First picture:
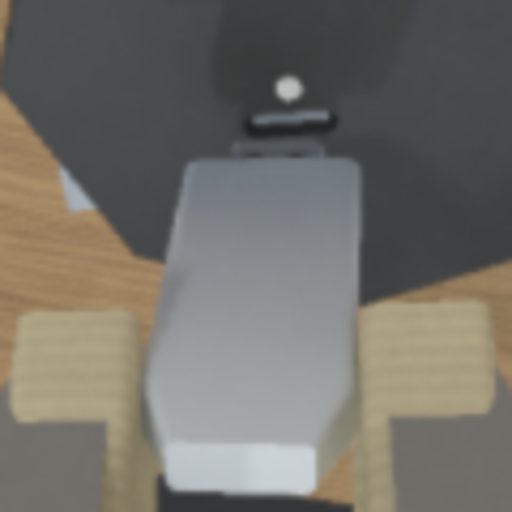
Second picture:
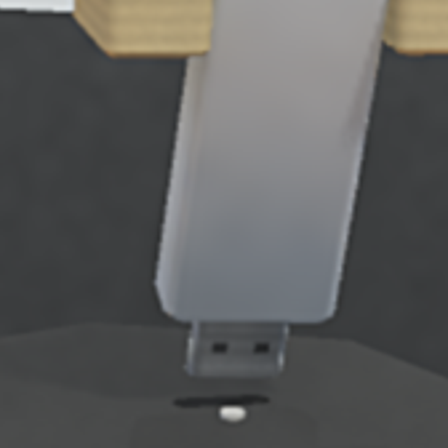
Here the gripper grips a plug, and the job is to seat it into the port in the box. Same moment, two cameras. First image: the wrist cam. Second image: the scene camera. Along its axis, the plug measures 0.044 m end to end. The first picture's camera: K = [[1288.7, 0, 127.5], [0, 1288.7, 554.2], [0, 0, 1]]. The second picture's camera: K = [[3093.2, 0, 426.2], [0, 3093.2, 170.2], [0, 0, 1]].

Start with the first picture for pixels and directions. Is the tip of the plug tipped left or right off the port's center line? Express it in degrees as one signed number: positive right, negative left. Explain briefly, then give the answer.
Tip at [277, 151]
30 mm back along its center line: [254, 343]
If it were straight, that would be at [276, 428]
The difference has a component of 20.0 px left
At about 13.34 px/mm, that's 20.0 / 13.34 = 1.5 mm
Its rear end leans asin(1.5 / 30) = 3° that way, so its tip points right
Answer: +3
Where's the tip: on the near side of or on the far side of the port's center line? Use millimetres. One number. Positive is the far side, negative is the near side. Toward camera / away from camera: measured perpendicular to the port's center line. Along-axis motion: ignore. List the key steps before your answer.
The first picture: tip at [277, 151], port at [290, 124]
The second picture: tip at [232, 371], port at [221, 401]
Let g be the gap along the axis, d the offset away from the first picture's camera, and s the offset to the right in the first picture
s ≈ -1.2 mm
In the first picture it looks 2.3 mm out along the axis: 0.67 g + 0.74 d + 0.01 s = 2.3
In the second picture it looks 2.5 mm out along the axis: 0.95 g + 0.29 d - 0.06 s = 2.5
Solving: g = 2.2 mm, d = 1.1 mm
Answer: +1.1
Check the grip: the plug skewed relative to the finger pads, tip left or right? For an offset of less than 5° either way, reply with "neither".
neither
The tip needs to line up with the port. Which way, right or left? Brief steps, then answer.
Tip at [277, 151], port at [290, 124]
Gap along the axis ≈ 2.3 mm
Pushed straight in, it lands at [277, 133]
Its miss has a component of 13.1 px left
Scale that way ≈ 11.22 px/mm
Offset = 13.1 / 11.22 = 1.2 mm
Answer: right
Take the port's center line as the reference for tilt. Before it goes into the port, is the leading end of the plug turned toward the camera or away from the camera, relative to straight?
away
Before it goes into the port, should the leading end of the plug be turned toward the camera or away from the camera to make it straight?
toward
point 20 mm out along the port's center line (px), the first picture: [290, 297]
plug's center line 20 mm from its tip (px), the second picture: [265, 170]
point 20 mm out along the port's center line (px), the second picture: [227, 174]
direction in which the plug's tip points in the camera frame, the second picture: [-0.16, 0.86, 0.48]
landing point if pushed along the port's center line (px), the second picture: [232, 397]
